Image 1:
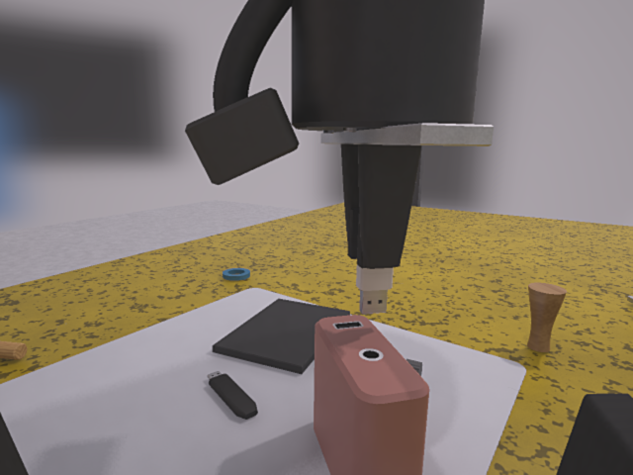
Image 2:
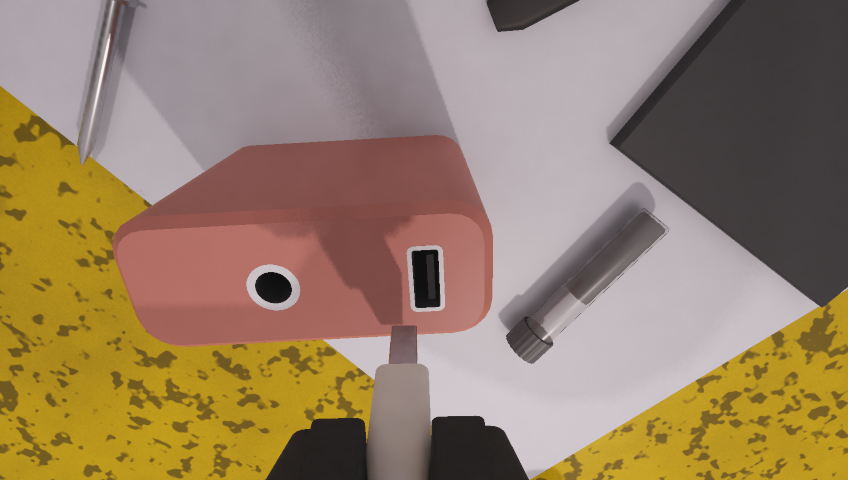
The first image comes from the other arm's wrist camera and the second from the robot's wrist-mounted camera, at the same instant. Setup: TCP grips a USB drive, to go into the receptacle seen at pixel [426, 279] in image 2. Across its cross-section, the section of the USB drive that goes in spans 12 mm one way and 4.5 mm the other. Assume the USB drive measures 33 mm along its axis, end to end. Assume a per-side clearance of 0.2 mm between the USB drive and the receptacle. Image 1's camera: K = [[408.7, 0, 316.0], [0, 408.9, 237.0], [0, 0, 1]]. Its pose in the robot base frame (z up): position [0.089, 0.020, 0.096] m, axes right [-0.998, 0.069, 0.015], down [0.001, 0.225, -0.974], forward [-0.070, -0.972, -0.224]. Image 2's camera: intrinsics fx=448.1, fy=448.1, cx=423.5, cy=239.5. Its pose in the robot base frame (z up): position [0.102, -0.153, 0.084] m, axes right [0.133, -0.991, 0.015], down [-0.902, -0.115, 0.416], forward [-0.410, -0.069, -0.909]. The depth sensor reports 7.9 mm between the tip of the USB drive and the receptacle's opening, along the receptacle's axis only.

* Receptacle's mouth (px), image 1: (348, 325)
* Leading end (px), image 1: (372, 311)
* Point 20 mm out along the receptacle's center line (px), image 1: (349, 285)
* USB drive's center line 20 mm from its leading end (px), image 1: (374, 271)
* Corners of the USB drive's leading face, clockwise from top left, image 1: (359, 310), (383, 308), (386, 312), (362, 314)
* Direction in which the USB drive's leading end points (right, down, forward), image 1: [-0.01, 0.97, 0.22]
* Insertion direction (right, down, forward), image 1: [-0.01, 0.97, 0.22]
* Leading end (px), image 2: (405, 352)
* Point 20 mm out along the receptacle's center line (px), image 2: (429, 346)
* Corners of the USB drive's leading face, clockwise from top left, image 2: (391, 324), (416, 324), (417, 377), (393, 378)
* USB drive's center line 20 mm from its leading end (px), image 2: (401, 442)
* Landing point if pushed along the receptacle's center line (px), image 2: (406, 326)
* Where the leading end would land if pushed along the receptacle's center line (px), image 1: (372, 327)

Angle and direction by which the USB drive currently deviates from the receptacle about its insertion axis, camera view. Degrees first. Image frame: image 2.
2.5° clockwise

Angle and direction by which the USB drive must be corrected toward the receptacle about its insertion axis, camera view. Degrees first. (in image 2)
2.5° counterclockwise

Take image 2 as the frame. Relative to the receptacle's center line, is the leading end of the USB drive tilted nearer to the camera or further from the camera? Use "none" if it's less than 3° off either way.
none

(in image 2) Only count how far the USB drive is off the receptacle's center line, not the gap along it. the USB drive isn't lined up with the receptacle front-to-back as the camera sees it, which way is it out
back, away from the camera

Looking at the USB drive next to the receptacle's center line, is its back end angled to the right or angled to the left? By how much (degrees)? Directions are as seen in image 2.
0.0°

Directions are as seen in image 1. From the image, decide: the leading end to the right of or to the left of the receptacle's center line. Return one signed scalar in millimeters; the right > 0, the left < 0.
11

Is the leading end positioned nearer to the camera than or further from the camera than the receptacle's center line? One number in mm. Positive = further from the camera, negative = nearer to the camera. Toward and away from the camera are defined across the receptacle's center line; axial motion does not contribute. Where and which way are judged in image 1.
0
